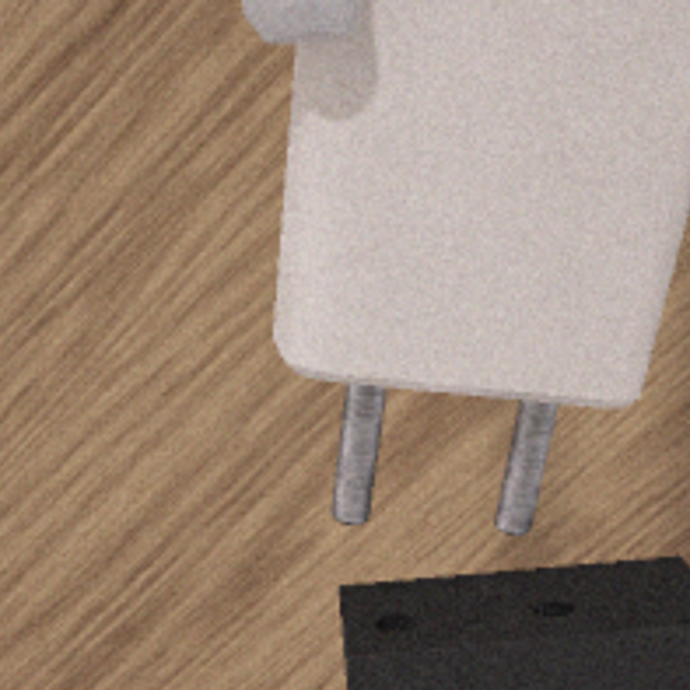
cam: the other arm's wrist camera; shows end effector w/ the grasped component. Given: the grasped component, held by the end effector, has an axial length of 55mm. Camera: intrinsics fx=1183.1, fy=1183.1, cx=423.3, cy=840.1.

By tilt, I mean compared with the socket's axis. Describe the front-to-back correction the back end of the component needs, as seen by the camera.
Leaning away from the camera
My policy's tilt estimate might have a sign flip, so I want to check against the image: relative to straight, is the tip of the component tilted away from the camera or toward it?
The tip is tilted away from the camera.
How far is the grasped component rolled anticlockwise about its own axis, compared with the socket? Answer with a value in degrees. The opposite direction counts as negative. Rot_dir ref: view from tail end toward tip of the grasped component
6
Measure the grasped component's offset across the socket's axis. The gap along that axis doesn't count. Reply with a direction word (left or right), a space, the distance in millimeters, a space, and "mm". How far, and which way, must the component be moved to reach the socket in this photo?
right 5 mm
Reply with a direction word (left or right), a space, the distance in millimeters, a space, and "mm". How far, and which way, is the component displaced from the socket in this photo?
left 5 mm
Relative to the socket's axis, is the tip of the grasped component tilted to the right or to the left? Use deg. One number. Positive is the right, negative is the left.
-12
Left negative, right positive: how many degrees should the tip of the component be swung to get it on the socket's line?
12°
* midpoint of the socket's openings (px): (475, 615)
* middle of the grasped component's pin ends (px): (432, 524)
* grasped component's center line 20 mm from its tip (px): (463, 340)
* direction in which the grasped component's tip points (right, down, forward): [-0.16, 0.79, 0.59]
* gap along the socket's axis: 12 mm
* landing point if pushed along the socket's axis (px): (436, 621)
